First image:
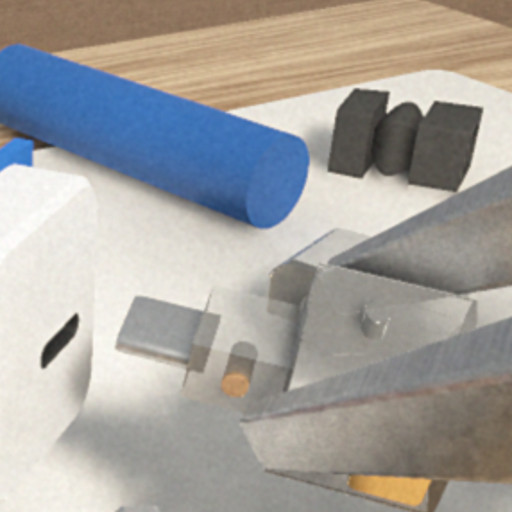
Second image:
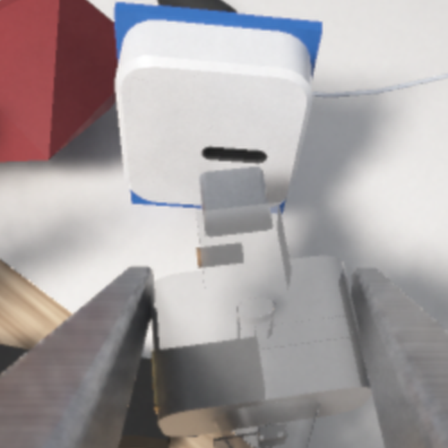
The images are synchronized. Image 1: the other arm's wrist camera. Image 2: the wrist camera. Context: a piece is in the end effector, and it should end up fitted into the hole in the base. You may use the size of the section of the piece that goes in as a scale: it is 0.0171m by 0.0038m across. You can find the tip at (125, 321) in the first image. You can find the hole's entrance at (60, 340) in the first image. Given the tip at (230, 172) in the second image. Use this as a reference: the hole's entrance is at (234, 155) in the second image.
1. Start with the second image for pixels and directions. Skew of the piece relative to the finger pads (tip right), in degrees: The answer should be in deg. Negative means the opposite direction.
-9
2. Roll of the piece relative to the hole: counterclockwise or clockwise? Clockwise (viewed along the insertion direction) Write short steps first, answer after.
Across its tip, its midline runs from (200, 176) to (260, 169)
Matched to the hole, that would run from (200, 174) to (260, 171)
So it's rolled about 5° counterclockwise
Final answer: counterclockwise
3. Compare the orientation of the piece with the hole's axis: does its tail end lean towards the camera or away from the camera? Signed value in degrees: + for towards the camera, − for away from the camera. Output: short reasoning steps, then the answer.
If it were straight, the piece would be seen about 48° from end-on
It's seen about 56° from end-on
Its tail end leans 56 - 48 = 8° away from the camera, so its tip points towards the camera
Final answer: -8
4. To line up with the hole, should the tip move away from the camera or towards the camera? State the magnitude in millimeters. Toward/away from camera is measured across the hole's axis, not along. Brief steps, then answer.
The second image: tip at (230, 172), hole at (234, 155)
The first image: tip at (125, 321), hole at (60, 340)
Let g be the gap along the axis, d the offset away from the second image's camera, and s the offset to the right in the second image
s ≈ -0.8 mm
In the second image it looks 4.6 mm out along the axis: 0.73 g + 0.69 d = 4.6
In the first image it looks -6.5 mm across the axis (down is positive): 0.82 d - 0.57 s = -6.5
Solving: g = 14.3 mm, d = -8.5 mm
Final answer: away, 8.5 mm
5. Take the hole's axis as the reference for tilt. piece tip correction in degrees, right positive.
9
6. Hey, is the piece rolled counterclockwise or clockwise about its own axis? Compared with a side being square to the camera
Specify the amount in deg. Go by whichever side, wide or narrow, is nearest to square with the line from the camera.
clockwise, 4°
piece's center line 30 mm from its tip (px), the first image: (277, 360)
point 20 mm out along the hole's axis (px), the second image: (232, 209)
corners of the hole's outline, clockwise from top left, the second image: (204, 147), (265, 152), (263, 162), (204, 157)
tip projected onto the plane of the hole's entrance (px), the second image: (232, 133)
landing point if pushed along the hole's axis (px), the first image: (58, 306)
